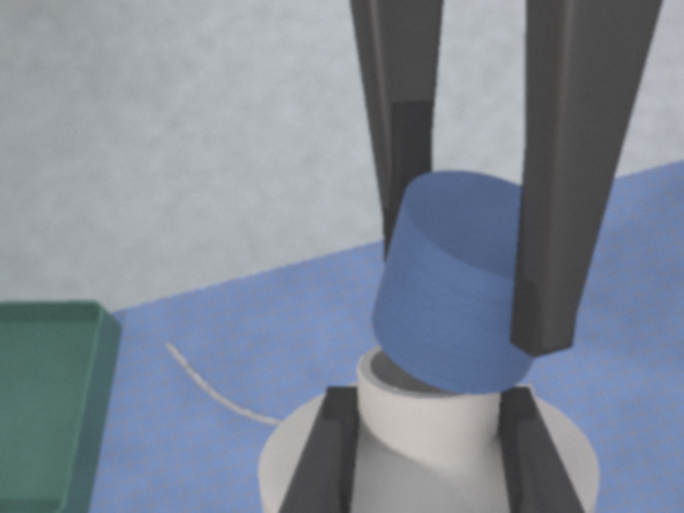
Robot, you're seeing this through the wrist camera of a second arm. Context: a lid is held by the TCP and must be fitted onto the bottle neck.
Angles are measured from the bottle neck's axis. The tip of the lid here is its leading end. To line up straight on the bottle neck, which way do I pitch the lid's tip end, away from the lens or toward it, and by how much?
Toward the lens, 14°
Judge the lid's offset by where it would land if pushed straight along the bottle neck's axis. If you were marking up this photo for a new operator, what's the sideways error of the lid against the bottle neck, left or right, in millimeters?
Right, 5 mm
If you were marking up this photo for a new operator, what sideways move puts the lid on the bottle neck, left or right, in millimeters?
Left, 5 mm
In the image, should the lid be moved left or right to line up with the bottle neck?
Left
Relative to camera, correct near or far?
Near
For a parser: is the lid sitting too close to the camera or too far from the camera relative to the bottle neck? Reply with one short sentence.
It is too far from the camera.
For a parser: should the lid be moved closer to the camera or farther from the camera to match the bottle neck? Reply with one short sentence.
It should be moved closer to the camera.
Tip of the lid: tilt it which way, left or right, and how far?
15° to the right
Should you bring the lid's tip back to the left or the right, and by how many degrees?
The right, 15°
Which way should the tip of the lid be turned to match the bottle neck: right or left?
Right
